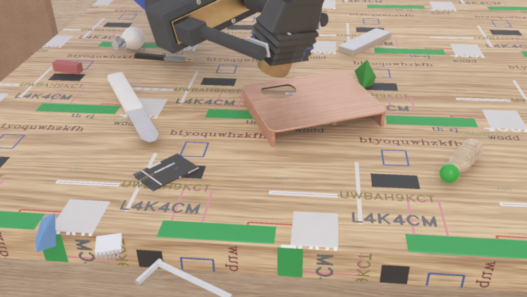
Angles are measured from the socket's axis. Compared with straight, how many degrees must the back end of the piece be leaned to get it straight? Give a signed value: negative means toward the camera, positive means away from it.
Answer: +6°
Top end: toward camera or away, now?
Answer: toward
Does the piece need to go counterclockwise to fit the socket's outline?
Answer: No
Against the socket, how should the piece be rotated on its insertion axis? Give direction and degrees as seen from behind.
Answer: Clockwise 21°
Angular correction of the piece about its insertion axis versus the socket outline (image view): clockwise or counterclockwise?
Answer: clockwise
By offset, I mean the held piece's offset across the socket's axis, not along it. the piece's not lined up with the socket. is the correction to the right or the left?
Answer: to the right
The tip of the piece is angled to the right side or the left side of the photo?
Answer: It is angled to the left side.
